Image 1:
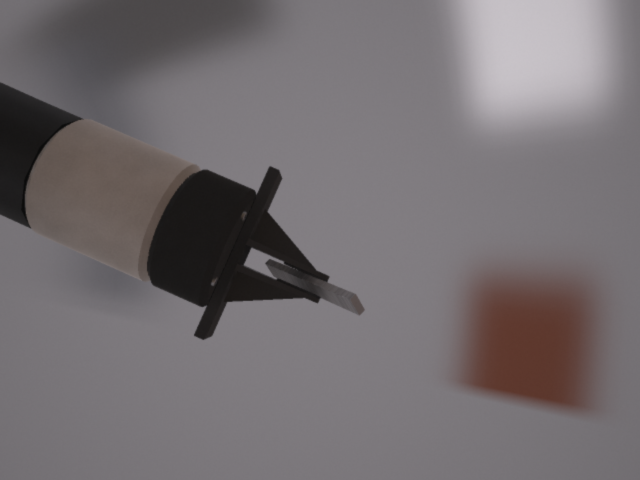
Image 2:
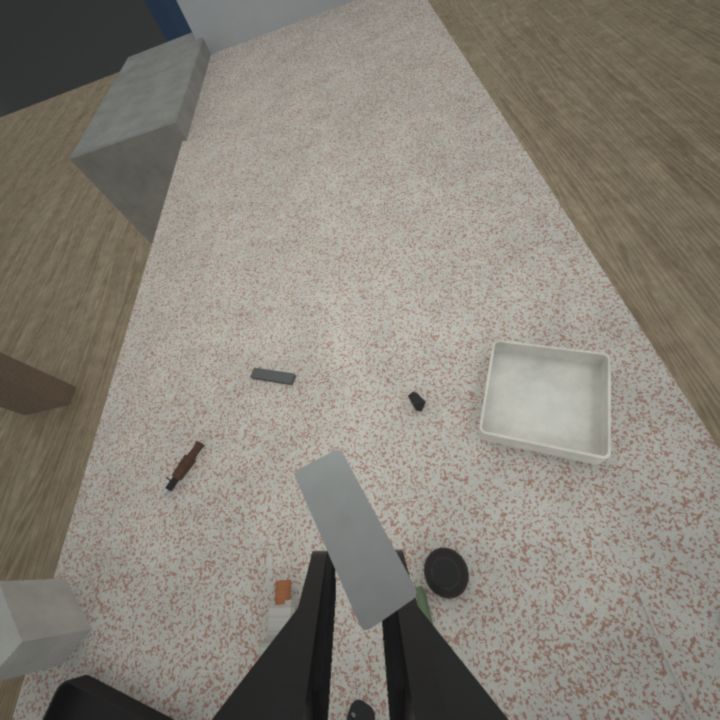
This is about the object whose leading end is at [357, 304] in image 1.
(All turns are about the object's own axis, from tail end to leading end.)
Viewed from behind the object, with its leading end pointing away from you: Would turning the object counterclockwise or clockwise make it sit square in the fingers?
clockwise

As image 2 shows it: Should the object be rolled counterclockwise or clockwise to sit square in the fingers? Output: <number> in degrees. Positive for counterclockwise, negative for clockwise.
-28

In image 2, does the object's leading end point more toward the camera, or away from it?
away

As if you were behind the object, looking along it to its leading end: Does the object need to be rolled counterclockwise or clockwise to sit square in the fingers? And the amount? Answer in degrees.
clockwise, 28°

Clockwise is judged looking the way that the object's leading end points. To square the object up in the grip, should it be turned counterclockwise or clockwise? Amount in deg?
clockwise, 28°
